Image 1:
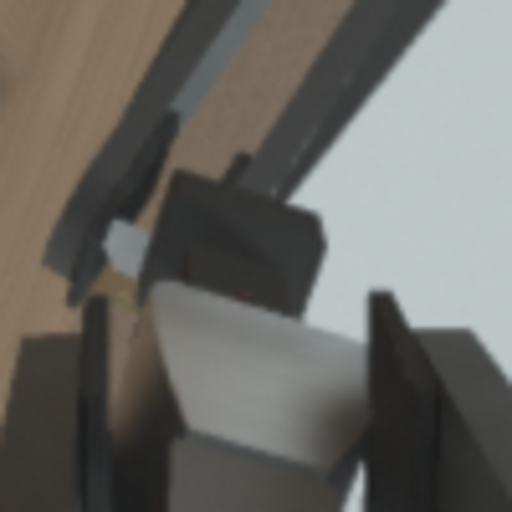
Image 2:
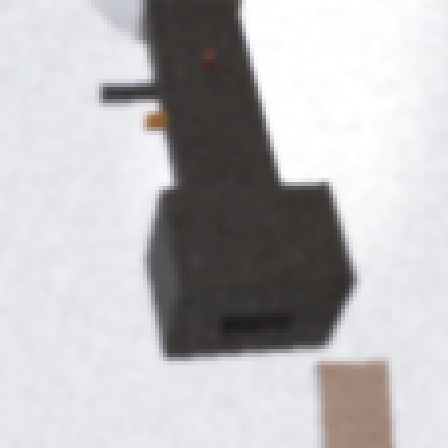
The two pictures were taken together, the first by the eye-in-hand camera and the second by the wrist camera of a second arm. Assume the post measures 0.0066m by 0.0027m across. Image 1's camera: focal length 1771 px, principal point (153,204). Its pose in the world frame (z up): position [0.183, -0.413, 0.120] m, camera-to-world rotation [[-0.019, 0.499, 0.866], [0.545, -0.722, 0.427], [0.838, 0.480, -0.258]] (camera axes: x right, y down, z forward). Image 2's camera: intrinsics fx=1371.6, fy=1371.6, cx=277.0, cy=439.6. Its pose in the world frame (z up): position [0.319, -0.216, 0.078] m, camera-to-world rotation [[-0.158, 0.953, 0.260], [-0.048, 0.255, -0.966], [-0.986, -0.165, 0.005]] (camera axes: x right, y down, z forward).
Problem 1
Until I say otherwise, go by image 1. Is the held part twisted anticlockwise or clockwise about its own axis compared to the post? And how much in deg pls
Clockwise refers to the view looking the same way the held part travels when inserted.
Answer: anticlockwise, 4°
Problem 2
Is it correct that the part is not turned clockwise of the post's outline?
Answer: Yes
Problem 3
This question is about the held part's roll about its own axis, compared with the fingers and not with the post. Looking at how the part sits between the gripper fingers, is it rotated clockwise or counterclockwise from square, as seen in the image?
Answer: Clockwise
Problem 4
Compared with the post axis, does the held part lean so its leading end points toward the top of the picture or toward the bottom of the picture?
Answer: up
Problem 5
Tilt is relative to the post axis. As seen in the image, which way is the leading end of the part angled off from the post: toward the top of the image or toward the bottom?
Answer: top
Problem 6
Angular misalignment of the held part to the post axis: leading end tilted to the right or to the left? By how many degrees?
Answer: right, 2°
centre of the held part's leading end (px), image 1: (230,244)
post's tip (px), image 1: (139,242)
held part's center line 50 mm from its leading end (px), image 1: (236,425)
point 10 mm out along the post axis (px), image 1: (139,237)
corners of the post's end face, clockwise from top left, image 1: (114,218), (173,242), (163,267), (104,243)
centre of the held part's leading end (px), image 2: (258,323)
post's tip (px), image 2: (350,363)
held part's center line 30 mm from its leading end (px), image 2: (199,55)
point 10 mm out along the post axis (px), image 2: (342,255)
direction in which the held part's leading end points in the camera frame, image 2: [0.19, 0.89, -0.40]
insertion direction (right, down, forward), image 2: [0.07, 0.99, -0.12]
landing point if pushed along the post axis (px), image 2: (260,359)
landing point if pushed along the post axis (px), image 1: (228,246)
